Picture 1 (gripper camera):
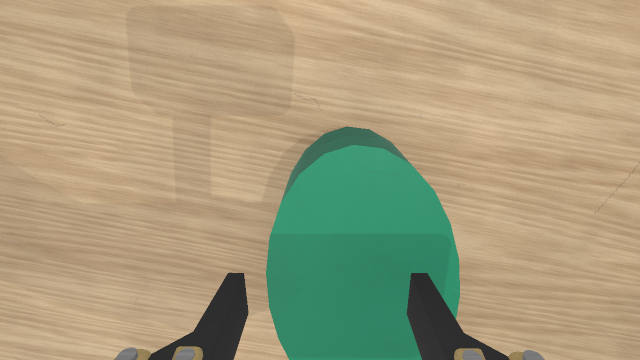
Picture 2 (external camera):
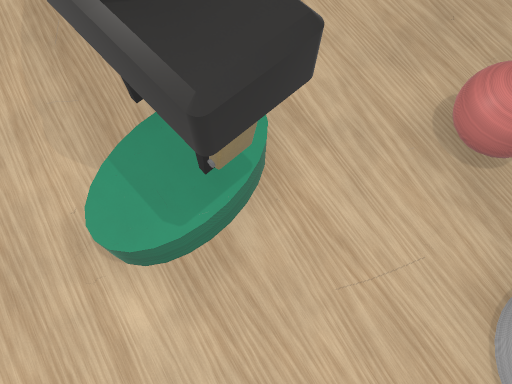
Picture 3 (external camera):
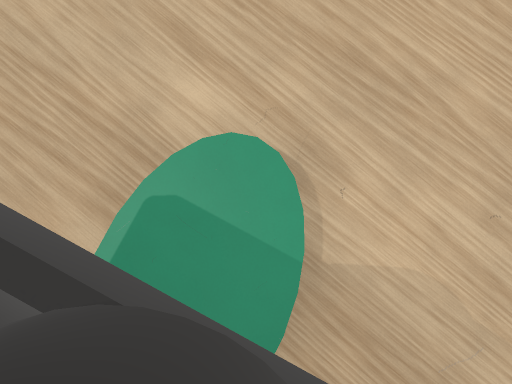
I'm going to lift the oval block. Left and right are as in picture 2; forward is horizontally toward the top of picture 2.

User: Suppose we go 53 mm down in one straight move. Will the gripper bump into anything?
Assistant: Yes
